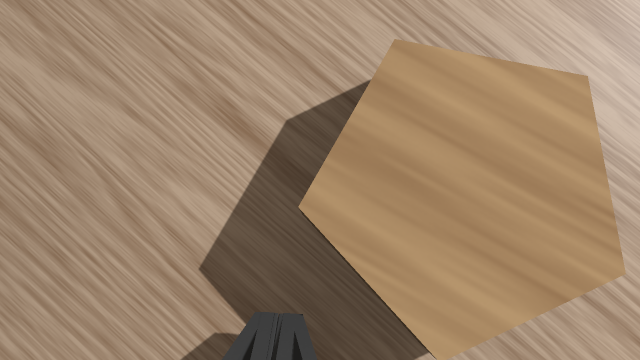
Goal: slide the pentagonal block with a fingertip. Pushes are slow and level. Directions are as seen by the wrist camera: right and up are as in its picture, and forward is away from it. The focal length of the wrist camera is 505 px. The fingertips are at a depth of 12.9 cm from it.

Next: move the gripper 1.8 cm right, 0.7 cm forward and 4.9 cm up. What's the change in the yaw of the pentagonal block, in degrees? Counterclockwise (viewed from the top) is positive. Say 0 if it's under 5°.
-36

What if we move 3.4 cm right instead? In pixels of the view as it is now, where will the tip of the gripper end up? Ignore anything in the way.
[413, 338]

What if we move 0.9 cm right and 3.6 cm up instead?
[312, 195]
